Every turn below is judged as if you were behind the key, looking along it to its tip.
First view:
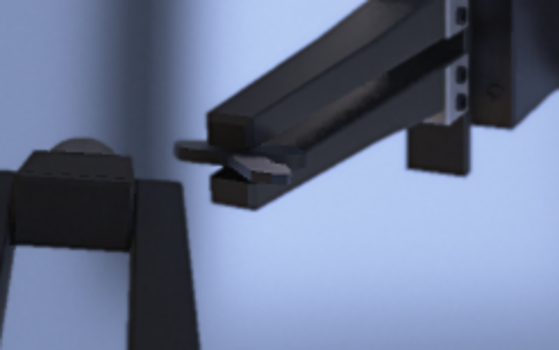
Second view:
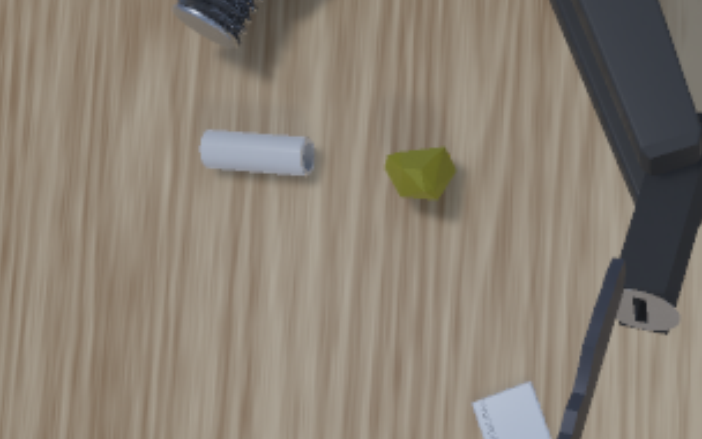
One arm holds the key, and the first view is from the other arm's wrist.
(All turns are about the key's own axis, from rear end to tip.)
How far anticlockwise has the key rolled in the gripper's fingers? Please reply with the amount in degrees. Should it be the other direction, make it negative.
8

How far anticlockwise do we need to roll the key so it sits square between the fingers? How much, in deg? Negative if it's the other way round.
-8
